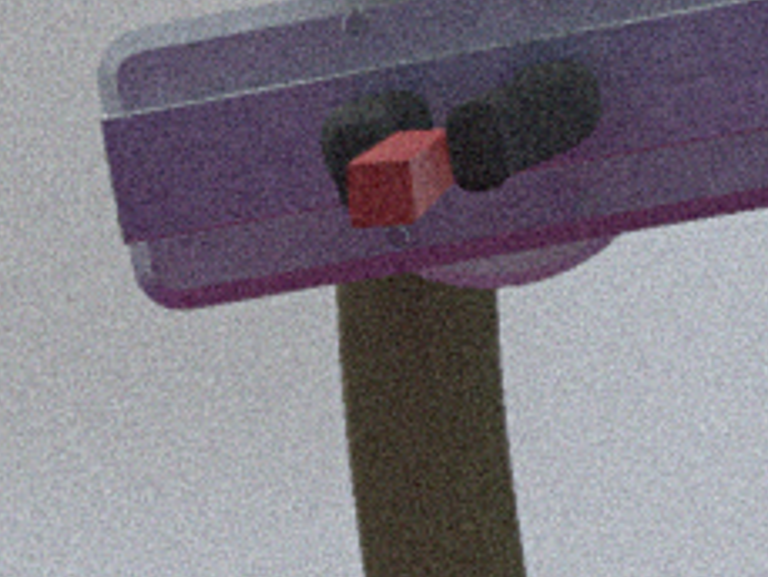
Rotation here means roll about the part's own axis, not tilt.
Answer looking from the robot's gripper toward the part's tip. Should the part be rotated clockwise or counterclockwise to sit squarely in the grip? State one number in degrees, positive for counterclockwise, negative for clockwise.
-7
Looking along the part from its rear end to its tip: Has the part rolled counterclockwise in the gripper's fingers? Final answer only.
Yes
